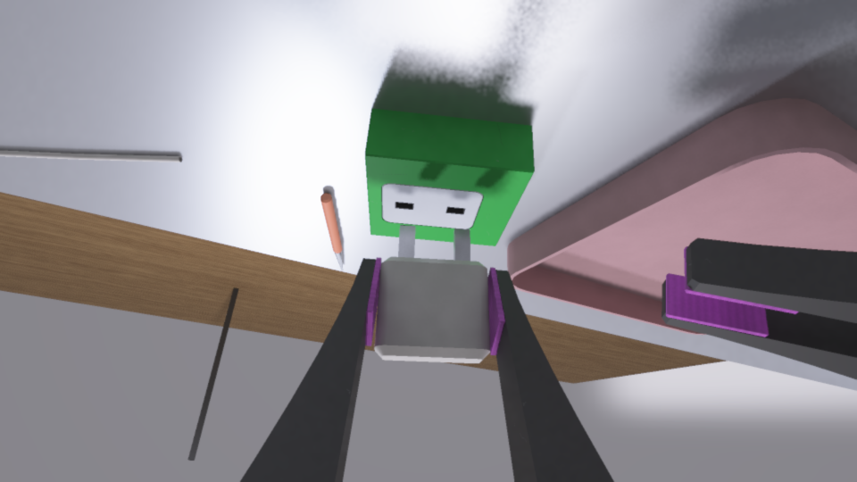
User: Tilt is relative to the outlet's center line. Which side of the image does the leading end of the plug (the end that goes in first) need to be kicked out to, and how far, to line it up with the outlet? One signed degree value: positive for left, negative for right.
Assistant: -2°

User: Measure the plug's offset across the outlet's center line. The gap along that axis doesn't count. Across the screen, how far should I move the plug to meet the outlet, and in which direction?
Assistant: 2.5 mm to the left

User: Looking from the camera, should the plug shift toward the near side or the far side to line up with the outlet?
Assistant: Far side
